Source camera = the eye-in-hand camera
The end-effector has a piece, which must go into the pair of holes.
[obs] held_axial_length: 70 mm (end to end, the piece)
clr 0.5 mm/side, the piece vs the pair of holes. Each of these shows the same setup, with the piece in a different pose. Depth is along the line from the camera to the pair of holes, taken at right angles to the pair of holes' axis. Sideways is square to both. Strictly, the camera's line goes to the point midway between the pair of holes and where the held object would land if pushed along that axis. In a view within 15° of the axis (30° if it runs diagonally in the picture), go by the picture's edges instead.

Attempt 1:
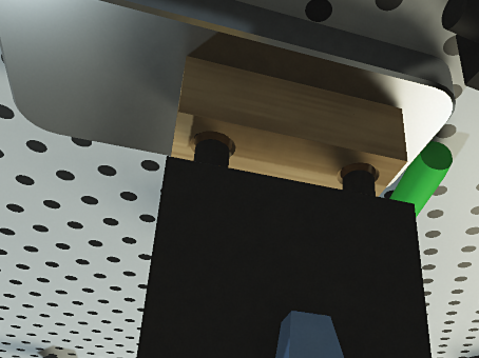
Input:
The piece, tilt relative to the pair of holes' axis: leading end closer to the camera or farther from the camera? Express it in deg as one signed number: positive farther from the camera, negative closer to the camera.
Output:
0
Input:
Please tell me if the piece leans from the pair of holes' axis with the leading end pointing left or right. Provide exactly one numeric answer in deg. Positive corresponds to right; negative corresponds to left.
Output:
0
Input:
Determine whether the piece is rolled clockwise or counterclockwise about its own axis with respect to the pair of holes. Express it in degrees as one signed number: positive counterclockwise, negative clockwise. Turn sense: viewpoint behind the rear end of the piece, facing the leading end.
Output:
0
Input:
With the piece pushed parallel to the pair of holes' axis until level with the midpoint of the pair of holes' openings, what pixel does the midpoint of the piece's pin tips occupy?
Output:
(288, 161)

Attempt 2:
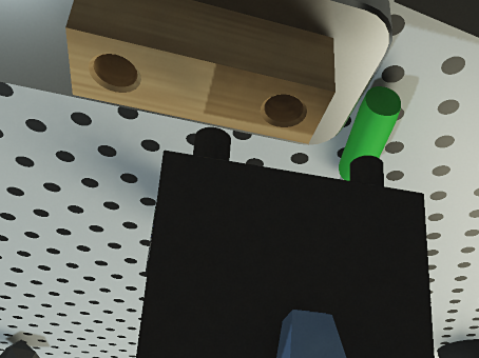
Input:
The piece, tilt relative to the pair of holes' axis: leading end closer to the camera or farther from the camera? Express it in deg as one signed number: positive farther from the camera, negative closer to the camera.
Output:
-7
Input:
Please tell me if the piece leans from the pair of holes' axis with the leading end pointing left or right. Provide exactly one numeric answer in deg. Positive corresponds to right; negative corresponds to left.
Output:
0
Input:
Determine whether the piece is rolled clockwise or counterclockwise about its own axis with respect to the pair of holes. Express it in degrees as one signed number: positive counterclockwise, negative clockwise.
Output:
1
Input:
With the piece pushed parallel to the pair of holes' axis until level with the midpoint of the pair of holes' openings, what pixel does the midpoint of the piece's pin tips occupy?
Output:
(292, 128)

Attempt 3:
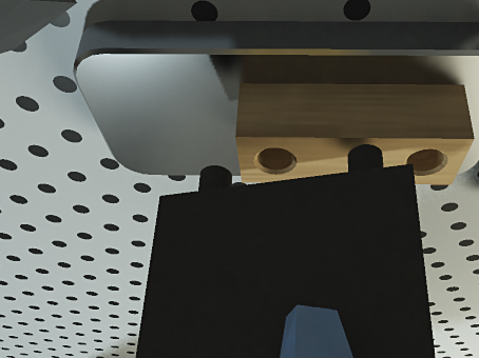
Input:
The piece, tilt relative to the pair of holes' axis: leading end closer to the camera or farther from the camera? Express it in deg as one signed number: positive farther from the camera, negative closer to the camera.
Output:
0
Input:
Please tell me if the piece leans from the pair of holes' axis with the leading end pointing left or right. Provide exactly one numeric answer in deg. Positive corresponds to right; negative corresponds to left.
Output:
0
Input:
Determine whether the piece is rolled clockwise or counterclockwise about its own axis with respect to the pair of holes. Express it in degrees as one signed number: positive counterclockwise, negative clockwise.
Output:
13
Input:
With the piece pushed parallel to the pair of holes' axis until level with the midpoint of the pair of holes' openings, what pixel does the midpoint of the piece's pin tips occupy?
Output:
(288, 157)

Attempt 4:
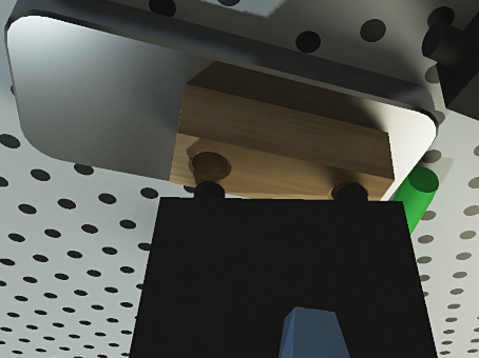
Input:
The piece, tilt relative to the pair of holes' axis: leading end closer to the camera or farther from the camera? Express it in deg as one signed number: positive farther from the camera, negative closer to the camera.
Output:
7
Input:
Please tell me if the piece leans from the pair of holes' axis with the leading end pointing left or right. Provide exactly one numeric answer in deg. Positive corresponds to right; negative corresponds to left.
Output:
-1
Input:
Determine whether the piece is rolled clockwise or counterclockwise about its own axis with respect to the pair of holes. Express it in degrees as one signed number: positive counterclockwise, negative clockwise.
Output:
15
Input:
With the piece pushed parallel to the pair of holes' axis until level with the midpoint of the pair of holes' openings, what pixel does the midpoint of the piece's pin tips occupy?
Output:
(281, 190)

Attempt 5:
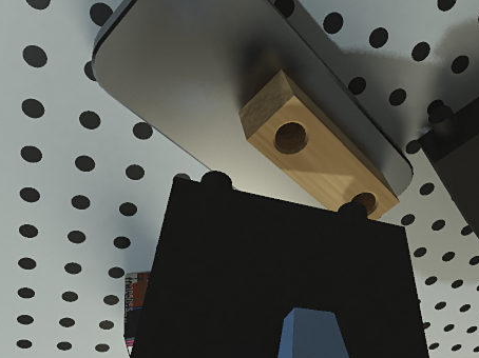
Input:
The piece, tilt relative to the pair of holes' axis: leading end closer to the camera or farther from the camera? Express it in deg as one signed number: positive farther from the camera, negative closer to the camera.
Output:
-1
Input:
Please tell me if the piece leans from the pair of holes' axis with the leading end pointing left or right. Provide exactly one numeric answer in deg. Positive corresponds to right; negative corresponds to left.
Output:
14
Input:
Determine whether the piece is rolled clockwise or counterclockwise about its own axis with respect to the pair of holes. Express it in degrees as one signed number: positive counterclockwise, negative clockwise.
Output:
33
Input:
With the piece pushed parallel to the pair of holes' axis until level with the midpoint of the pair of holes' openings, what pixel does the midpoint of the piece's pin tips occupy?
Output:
(272, 157)

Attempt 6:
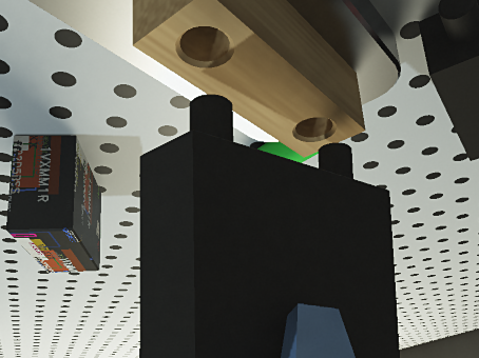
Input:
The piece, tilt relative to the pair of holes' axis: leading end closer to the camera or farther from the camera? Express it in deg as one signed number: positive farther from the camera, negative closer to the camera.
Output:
-10
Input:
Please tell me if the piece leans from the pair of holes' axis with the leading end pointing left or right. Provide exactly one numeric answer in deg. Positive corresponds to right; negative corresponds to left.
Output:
4
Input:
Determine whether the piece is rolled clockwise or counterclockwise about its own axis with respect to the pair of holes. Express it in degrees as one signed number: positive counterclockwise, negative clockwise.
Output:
9
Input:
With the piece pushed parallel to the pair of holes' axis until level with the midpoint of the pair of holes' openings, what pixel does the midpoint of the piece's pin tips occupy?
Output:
(277, 103)

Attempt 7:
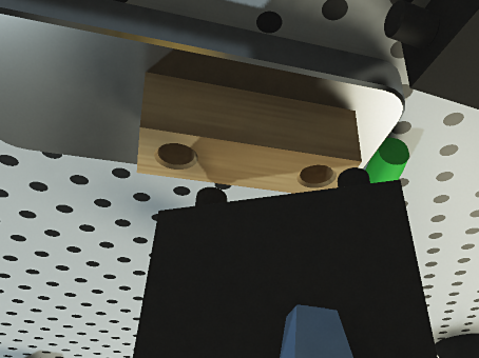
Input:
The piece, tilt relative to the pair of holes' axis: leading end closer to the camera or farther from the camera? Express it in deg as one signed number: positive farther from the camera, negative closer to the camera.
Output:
11
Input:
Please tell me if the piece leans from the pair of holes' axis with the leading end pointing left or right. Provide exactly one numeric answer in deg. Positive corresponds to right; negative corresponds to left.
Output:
2
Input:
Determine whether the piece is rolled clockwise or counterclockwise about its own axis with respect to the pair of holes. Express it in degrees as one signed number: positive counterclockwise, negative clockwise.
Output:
26
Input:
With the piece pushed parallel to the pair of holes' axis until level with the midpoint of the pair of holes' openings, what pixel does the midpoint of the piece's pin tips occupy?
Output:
(280, 172)

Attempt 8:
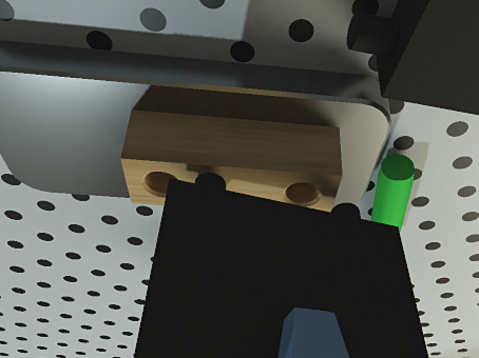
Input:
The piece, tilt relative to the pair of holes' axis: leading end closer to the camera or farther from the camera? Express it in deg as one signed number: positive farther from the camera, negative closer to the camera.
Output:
10
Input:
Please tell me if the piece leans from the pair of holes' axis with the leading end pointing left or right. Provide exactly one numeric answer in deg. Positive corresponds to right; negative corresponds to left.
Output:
-1
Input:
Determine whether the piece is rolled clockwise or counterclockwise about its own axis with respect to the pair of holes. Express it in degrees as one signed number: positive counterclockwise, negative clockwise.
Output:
-11
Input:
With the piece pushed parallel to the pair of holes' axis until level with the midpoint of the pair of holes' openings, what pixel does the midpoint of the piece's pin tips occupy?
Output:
(279, 193)
